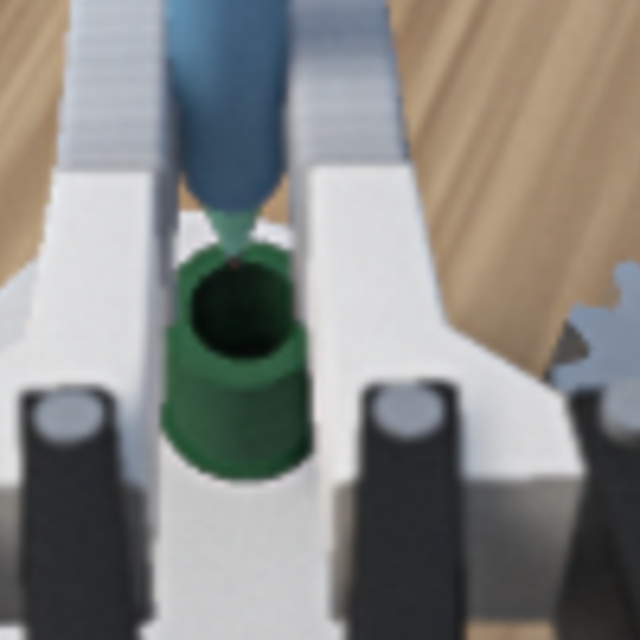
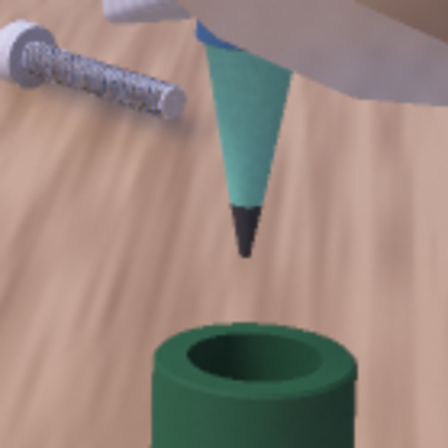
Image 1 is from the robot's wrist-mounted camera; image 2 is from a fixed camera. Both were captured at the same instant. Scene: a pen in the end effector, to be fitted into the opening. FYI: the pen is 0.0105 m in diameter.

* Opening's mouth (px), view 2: (254, 356)
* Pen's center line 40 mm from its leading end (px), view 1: (229, 64)

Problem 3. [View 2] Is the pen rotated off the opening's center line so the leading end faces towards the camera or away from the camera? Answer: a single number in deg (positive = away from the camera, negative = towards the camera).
0.0
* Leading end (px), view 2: (244, 255)
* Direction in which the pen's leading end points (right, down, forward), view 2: [0.00, 0.97, 0.26]

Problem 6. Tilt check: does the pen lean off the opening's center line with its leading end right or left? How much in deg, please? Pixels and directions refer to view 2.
0.0 degrees

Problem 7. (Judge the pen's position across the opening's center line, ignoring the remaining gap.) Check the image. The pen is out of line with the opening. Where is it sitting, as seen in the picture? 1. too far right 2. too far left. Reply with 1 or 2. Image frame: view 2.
2

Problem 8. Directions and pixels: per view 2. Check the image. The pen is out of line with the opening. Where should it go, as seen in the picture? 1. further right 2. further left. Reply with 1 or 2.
1
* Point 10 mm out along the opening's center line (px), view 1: (243, 272)

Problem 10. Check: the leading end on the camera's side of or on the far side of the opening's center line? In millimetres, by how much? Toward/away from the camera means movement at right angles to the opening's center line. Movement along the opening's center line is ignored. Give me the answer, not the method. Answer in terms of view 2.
Far side, 0.5 mm
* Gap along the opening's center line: 10.0 mm
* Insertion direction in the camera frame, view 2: [0.00, 0.97, 0.26]
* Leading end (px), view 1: (234, 264)
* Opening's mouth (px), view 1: (243, 310)
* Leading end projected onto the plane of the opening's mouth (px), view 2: (241, 354)
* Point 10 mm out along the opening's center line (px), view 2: (258, 258)
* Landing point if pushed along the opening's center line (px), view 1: (235, 303)
